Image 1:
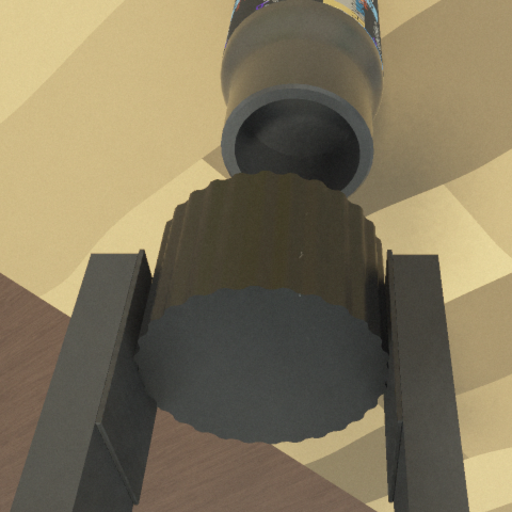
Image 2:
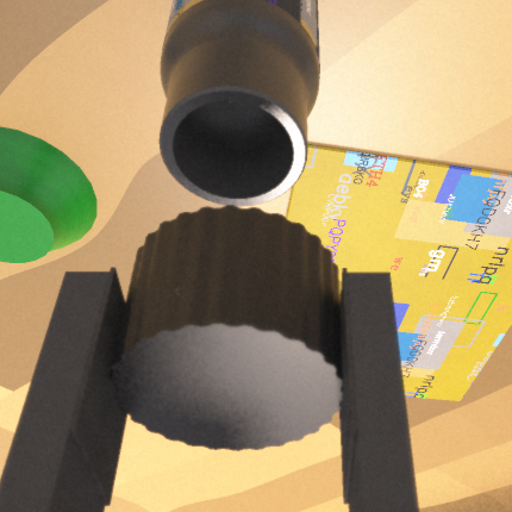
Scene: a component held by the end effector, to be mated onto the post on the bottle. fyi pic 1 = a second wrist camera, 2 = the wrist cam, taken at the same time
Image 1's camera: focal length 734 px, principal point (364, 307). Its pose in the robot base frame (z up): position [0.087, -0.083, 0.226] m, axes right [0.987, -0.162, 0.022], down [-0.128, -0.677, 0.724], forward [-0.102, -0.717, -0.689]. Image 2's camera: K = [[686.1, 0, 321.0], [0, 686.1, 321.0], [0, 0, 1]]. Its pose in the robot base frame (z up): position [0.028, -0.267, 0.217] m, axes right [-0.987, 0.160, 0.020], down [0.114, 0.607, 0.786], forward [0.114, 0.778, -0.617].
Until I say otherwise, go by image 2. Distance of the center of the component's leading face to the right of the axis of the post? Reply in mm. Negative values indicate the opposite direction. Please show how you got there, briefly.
Leading end at (238, 281), post at (233, 153)
Gap along the axis ≈ 36.4 mm
Pushed straight on, it lands at (246, 161)
Its miss has a component of 13.6 px to the right
Scale that way ≈ 4.46 px/mm
Offset = 13.6 / 4.46 = 3.0 mm
=> 3.0
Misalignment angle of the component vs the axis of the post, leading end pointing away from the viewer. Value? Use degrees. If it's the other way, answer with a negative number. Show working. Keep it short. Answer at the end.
Leading end at (238, 281)
20 mm back along its center line: (230, 366)
If it were straight, that would be at (231, 366)
The difference has a component of 0.4 px toward the viewer
At about 3.19 px/mm, that's 0.4 / 3.19 = 0.1 mm
Its rear end leans asin(0.1 / 20) = 0° that way
=> 0
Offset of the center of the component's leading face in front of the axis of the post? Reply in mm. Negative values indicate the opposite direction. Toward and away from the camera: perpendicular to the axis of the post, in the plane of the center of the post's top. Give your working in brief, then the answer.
Image 2: leading end at (238, 281), post at (233, 153)
Image 1: leading end at (273, 260), post at (297, 154)
Let g be the gap along the axis, d the offset away from image 2's camera, and s the offset to the right in image 2
s ≈ 3.0 mm
In image 2 it looks 24.2 mm out along the axis: 0.62 g + 0.78 d - 0.01 s = 24.2
In image 1 it looks 19.1 mm out along the axis: 0.57 g - 0.82 d - 0.03 s = 19.1
Solving: g = 36.6 mm, d = 2.0 mm
=> -2.0
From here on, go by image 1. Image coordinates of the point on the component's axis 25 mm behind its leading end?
(265, 369)
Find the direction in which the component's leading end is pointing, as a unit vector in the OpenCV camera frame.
[-0.03, -0.73, 0.68]
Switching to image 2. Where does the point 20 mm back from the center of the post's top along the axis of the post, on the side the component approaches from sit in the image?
(228, 214)
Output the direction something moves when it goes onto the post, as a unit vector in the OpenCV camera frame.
[-0.02, -0.79, 0.62]
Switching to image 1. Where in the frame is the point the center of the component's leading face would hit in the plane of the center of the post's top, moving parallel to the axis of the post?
(284, 145)
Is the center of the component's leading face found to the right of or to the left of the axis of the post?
Left
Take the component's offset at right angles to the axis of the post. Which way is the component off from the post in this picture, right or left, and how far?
Left, 3.0 mm
